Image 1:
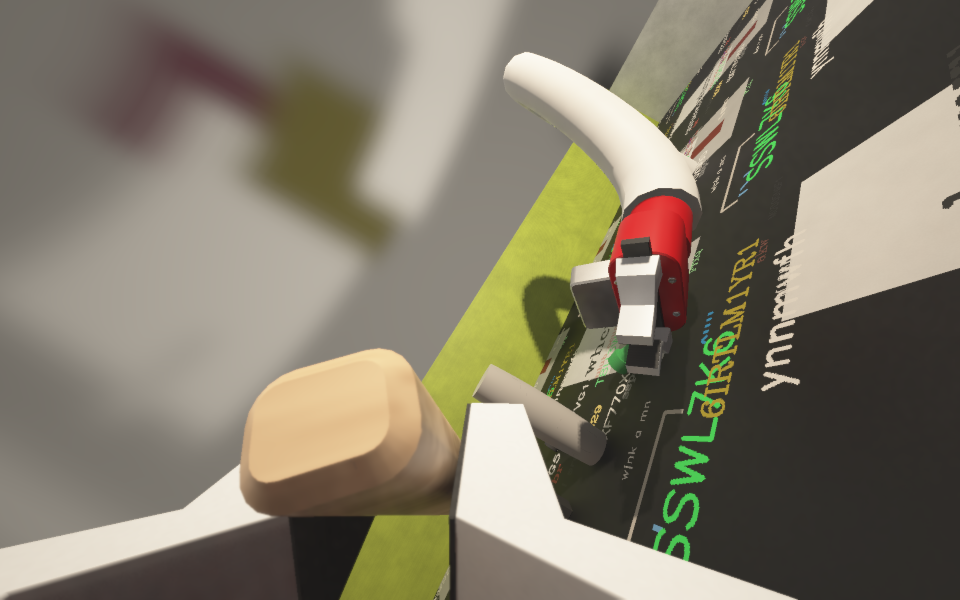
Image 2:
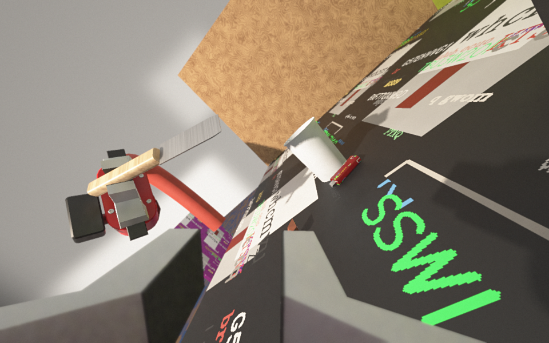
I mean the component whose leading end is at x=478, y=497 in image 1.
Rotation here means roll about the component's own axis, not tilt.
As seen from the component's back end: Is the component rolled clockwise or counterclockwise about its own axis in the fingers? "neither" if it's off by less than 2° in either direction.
Counterclockwise
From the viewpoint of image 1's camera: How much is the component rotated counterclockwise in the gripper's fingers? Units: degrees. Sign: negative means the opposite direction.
17
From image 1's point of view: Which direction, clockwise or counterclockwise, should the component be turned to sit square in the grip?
Clockwise
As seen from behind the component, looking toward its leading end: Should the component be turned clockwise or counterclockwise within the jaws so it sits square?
Clockwise
